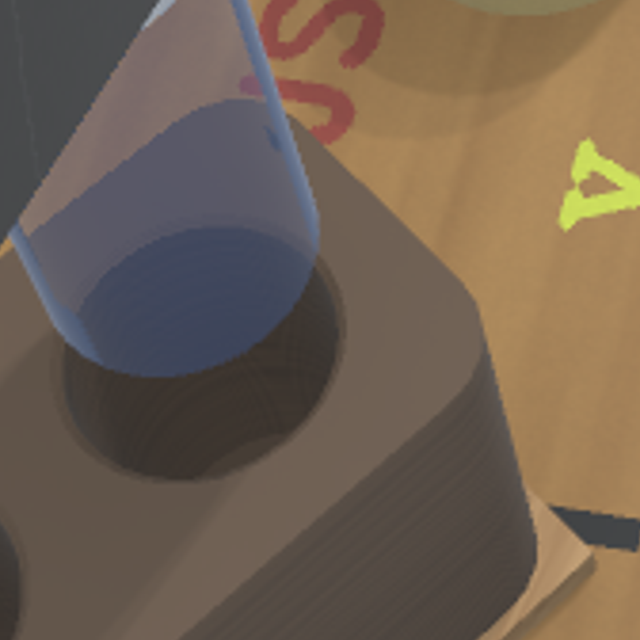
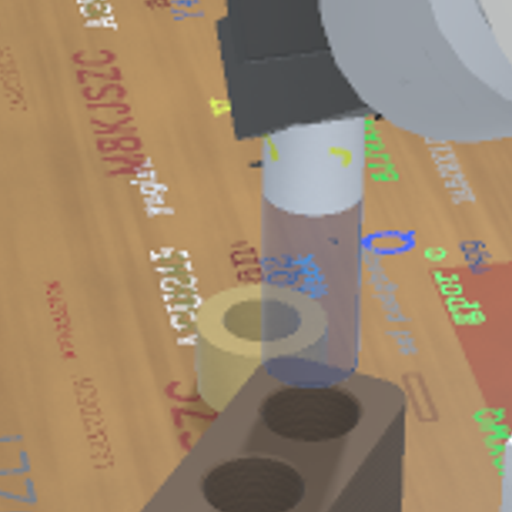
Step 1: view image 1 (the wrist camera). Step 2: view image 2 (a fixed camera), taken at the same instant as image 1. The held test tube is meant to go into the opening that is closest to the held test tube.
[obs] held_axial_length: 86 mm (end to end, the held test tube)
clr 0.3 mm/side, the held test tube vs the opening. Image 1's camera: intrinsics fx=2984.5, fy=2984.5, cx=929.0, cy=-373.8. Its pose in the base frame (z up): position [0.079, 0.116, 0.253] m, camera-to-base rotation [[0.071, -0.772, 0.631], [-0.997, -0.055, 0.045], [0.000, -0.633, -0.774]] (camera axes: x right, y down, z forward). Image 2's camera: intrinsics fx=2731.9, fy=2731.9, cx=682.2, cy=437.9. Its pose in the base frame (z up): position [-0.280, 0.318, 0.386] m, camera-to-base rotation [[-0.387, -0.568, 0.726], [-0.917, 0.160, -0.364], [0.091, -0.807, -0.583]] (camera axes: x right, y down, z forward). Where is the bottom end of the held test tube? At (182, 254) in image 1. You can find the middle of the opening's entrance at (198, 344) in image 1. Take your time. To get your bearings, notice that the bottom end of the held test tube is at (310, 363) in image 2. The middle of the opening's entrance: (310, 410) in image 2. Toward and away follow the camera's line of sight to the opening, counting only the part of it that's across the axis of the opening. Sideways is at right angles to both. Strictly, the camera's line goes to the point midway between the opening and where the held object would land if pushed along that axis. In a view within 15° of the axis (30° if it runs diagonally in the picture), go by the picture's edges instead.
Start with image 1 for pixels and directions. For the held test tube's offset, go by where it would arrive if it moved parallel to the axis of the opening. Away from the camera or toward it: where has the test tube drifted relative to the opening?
Away from it
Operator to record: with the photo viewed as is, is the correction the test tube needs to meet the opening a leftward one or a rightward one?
Leftward
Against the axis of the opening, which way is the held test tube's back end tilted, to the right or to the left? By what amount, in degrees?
0°
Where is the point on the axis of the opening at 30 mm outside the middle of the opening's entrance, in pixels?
(114, 146)
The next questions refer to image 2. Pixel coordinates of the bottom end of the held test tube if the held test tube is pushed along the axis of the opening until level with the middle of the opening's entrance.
(309, 405)
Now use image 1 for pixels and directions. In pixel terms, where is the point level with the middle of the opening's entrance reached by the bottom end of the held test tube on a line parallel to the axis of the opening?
(209, 321)
